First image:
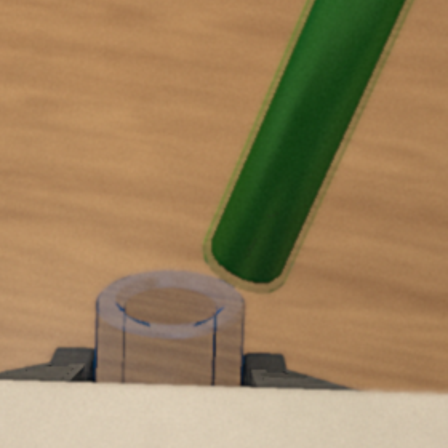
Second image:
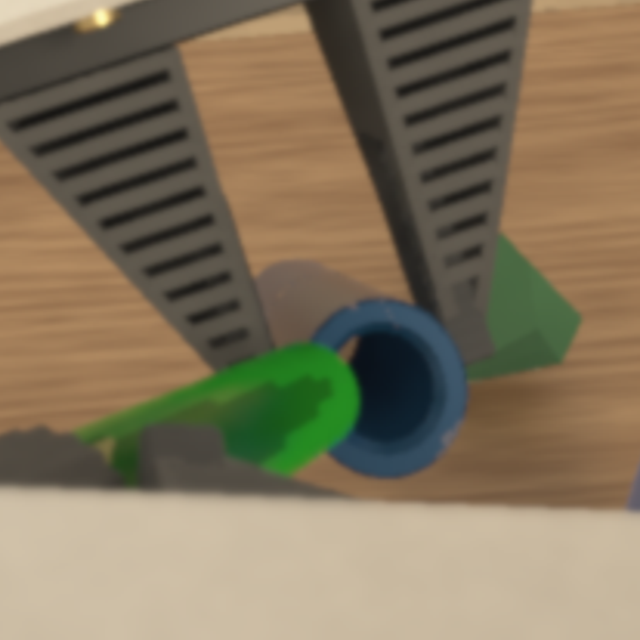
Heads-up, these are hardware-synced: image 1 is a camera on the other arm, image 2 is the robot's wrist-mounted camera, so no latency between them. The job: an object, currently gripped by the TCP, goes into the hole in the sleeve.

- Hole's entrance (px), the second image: (383, 387)
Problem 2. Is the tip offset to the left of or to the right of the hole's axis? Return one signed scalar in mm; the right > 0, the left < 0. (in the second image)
-8.4
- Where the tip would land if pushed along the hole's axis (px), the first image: (239, 310)
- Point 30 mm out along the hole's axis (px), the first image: (177, 47)
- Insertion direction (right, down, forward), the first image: [-0.03, 1.00, 0.09]
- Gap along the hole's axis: 5.1 mm
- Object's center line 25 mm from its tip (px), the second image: (241, 431)
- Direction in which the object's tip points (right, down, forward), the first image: [-0.37, 0.91, 0.20]
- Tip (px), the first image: (241, 268)
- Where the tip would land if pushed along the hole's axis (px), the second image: (302, 388)
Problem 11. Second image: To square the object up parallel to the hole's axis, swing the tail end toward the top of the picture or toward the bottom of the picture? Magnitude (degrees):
0 deg
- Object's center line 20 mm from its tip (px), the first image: (309, 113)
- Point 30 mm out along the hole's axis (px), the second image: (446, 435)
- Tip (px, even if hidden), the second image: (309, 395)
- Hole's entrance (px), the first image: (170, 298)
